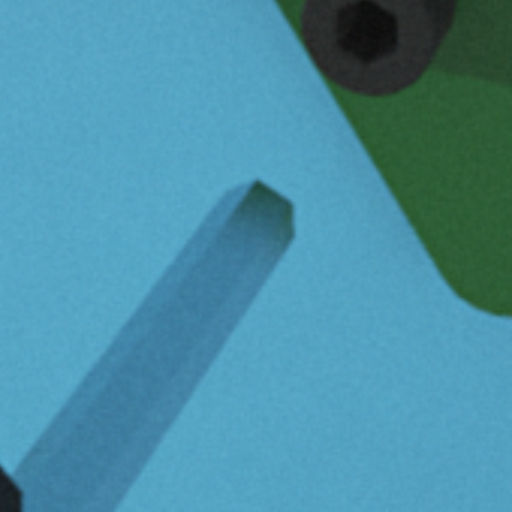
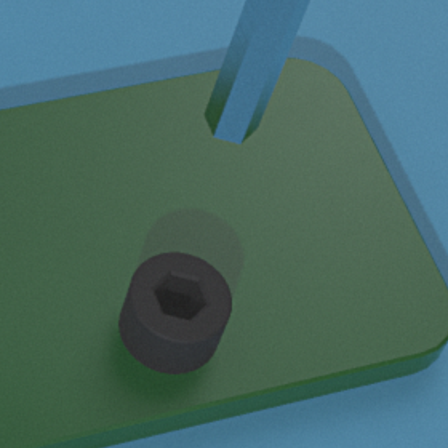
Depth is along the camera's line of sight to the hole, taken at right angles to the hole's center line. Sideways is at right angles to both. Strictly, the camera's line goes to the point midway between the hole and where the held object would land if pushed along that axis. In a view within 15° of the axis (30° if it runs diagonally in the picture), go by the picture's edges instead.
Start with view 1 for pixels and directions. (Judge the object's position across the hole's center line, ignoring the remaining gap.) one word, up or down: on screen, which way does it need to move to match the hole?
down
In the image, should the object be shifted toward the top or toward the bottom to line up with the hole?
Toward the bottom
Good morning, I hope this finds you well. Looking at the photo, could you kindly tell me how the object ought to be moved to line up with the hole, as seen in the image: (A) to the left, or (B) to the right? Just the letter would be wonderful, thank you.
A
